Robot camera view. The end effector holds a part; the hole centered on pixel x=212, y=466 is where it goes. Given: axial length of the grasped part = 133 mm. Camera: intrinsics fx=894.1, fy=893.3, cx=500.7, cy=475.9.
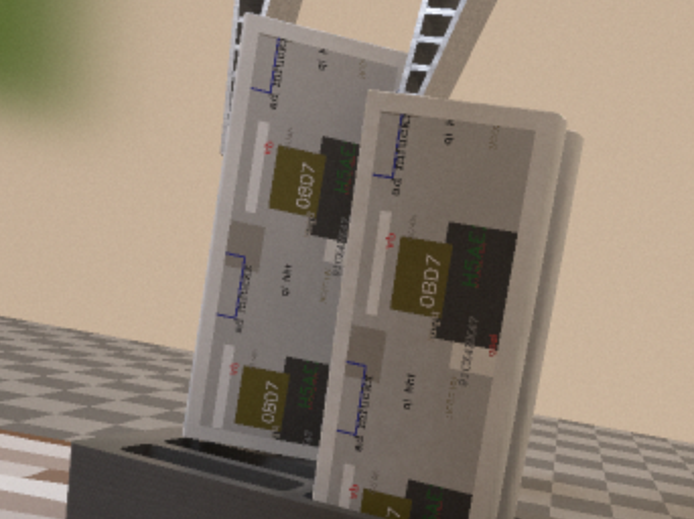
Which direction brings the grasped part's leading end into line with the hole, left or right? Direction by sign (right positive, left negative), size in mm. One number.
-16
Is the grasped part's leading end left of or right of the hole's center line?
right
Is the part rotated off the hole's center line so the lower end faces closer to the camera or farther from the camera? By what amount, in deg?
closer, 1°
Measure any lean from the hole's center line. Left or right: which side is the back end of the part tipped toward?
Right
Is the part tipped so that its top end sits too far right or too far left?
right
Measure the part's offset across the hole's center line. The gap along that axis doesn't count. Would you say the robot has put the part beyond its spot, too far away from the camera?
Yes
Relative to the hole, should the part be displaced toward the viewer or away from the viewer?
Toward the viewer
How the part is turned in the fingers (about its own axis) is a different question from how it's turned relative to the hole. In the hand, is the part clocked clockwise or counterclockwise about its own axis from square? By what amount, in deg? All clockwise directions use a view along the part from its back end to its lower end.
counterclockwise, 24°
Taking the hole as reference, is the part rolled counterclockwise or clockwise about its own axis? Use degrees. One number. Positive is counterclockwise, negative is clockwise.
24
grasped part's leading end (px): [265, 449]
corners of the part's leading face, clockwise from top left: [180, 437], [188, 432], [345, 461], [343, 466]
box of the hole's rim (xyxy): [120, 444, 304, 490]
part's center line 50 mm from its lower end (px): [289, 302]
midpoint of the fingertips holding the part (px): [309, 175]
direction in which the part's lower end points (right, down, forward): [-0.20, 0.96, 0.17]
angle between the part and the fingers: 15°
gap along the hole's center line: 1 mm
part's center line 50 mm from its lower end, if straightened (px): [283, 301]
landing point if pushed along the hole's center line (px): [265, 452]
